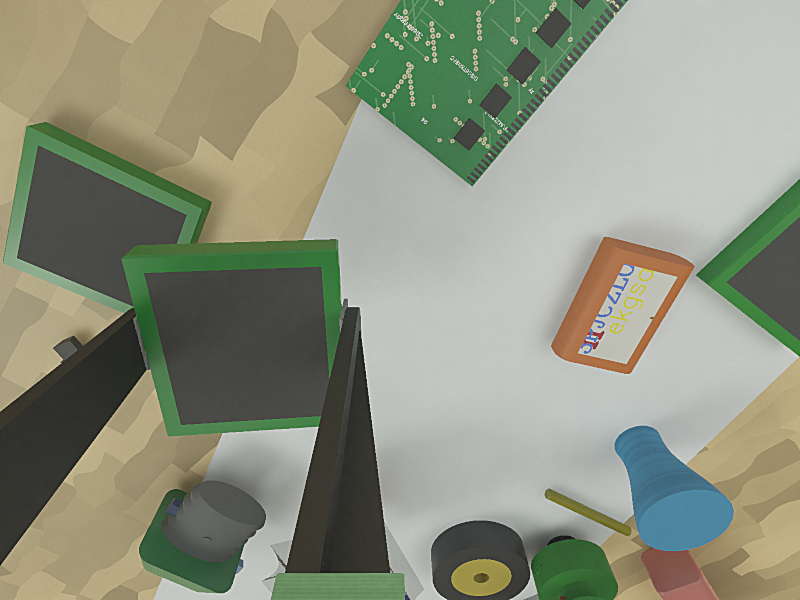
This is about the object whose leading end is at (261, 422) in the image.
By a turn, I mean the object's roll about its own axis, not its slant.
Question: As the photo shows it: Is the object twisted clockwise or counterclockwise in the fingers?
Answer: counterclockwise
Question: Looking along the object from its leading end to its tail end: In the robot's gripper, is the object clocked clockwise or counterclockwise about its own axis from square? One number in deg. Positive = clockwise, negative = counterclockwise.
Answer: 6
